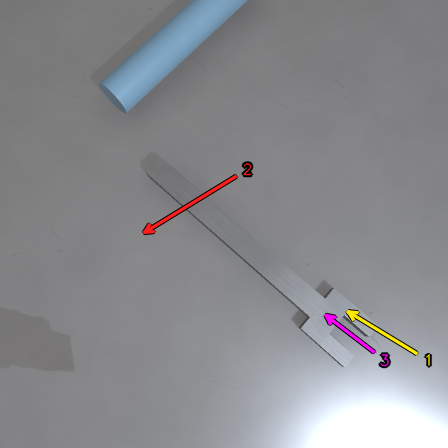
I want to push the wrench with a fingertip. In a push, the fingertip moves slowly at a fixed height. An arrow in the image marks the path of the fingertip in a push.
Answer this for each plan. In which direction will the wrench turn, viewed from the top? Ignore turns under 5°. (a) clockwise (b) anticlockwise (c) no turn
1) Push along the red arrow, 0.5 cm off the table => b
